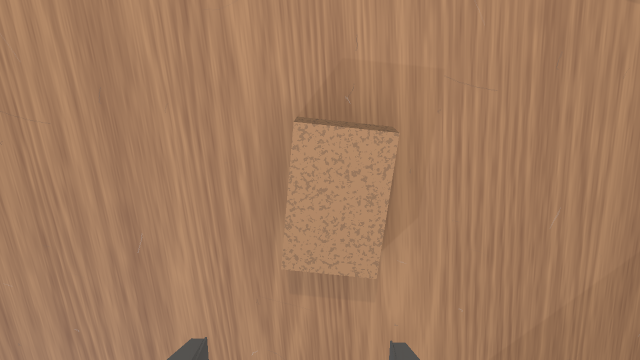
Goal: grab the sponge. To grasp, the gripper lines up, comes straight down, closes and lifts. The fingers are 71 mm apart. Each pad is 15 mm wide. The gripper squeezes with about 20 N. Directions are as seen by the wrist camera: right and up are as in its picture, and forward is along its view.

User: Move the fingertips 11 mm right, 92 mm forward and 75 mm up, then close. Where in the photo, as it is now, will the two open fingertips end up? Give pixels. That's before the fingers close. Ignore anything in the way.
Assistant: [266, 169] and [380, 171]

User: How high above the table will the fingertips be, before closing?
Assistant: 9 mm

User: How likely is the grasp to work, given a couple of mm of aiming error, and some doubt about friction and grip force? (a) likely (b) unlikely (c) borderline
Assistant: b

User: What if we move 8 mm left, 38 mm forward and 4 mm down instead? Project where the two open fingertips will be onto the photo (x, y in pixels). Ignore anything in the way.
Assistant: [213, 327] and [358, 330]

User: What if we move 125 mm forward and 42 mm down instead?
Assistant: [257, 336] and [358, 338]

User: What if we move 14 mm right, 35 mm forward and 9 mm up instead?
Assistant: [258, 302] and [406, 305]

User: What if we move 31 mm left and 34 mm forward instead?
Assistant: [164, 322] and [312, 325]

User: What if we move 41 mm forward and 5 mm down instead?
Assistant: [231, 326] and [374, 329]

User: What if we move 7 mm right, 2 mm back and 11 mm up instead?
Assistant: [224, 327] and [407, 331]
